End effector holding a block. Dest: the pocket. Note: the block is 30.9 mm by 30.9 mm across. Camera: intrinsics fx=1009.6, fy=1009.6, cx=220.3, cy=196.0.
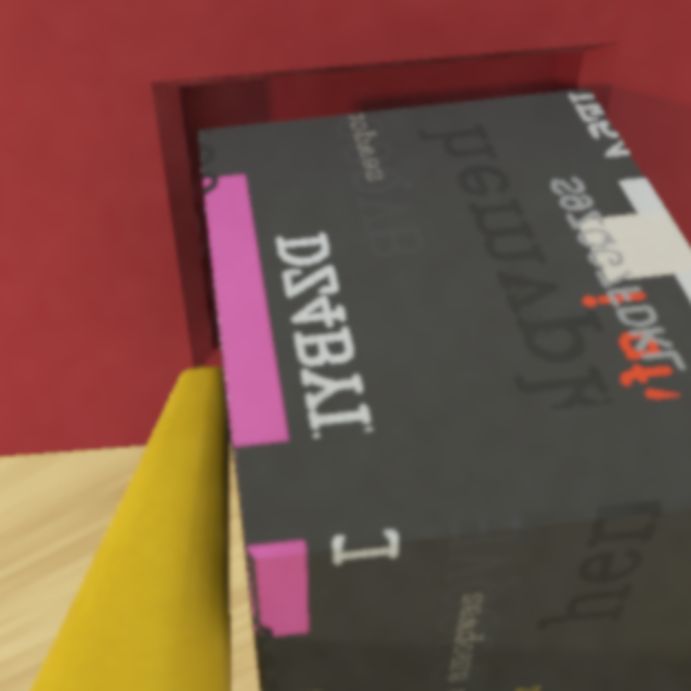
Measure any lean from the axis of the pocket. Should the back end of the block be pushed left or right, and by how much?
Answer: Left, 2.8°
